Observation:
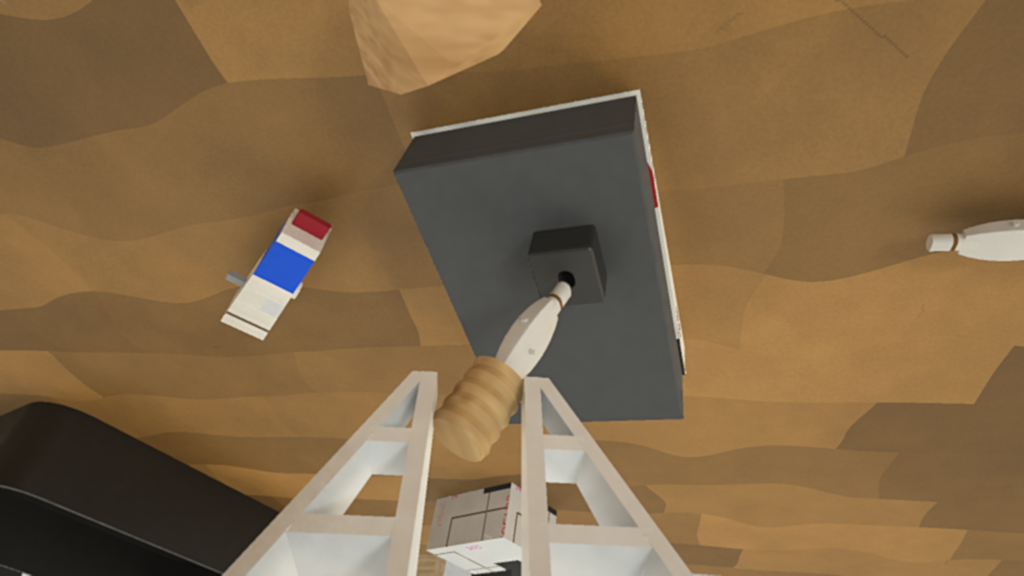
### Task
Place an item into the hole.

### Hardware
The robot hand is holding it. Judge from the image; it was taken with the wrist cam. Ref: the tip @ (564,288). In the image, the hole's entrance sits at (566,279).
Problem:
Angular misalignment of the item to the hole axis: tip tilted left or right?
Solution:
Right
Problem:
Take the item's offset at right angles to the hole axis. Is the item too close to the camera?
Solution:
No.
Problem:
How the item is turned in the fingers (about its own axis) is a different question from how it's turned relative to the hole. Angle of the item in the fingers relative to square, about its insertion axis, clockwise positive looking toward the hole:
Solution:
-20°
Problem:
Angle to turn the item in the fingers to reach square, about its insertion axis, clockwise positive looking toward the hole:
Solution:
+20°
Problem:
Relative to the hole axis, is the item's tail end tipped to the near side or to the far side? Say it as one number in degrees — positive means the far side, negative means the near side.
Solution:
7
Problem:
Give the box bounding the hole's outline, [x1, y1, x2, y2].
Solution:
[557, 271, 575, 288]
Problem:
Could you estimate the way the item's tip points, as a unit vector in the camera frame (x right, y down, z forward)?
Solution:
[0.51, -0.63, 0.59]
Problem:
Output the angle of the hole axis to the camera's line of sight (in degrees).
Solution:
41°
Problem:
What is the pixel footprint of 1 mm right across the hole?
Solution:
4.7
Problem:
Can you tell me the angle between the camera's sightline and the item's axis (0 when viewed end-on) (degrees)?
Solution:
52°
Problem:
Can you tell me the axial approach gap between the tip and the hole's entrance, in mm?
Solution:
1 mm
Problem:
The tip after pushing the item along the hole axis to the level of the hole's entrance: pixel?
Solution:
(565,284)
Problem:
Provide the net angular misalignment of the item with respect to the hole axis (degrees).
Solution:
21°
